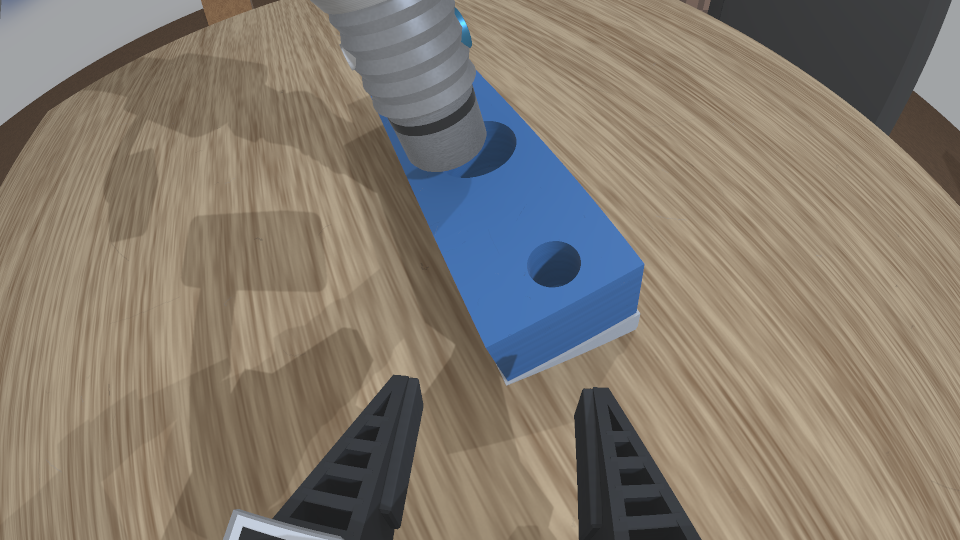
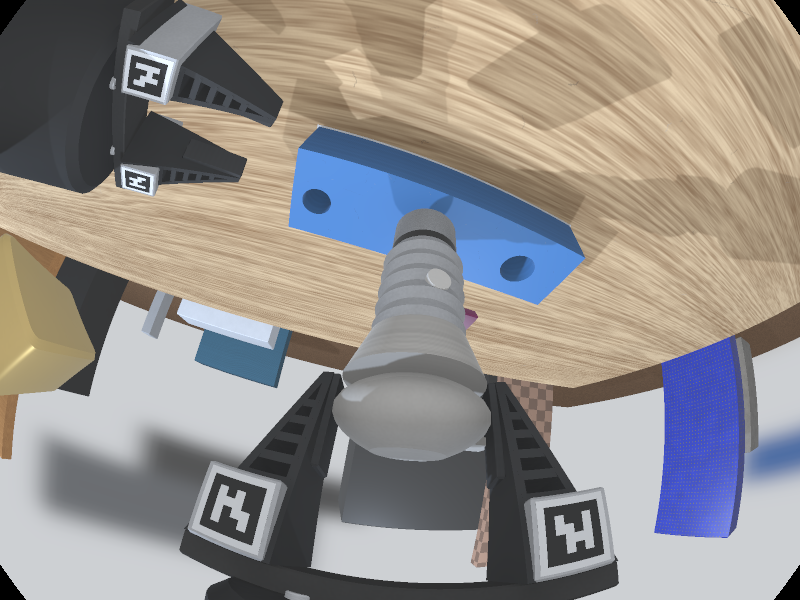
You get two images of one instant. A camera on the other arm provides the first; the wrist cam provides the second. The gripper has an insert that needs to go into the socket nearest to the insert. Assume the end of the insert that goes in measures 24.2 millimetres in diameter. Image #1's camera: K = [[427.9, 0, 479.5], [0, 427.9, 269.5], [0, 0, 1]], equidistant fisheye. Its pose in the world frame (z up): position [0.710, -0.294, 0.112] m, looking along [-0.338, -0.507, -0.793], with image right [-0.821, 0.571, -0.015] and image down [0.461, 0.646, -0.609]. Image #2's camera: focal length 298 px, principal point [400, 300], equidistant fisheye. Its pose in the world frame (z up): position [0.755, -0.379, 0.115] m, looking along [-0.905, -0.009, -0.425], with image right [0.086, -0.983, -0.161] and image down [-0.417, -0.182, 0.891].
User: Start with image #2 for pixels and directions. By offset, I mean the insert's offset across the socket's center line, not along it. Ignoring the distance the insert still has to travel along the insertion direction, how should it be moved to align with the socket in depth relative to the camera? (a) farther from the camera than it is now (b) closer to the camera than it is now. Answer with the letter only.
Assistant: a
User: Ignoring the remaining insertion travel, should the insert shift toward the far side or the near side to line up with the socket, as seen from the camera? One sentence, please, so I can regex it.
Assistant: It should shift toward the far side.
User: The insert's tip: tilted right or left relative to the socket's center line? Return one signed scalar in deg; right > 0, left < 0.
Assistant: 1
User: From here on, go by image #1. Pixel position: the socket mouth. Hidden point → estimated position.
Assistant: [475, 147]
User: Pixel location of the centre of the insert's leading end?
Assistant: [447, 143]
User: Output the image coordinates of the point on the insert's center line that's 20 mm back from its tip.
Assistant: [425, 90]
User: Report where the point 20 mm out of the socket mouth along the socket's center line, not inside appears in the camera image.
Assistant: [457, 97]
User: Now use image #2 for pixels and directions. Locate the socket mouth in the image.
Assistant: [425, 235]
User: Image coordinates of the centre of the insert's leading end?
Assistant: [425, 231]
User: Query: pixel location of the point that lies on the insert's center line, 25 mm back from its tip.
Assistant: [422, 275]
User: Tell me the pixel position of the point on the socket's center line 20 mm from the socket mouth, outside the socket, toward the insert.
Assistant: [424, 266]
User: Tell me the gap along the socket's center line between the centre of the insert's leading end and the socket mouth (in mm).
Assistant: 9 mm
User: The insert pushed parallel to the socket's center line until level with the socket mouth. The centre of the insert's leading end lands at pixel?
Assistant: [425, 219]
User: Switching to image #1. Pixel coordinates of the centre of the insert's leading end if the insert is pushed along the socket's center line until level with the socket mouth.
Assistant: [455, 164]
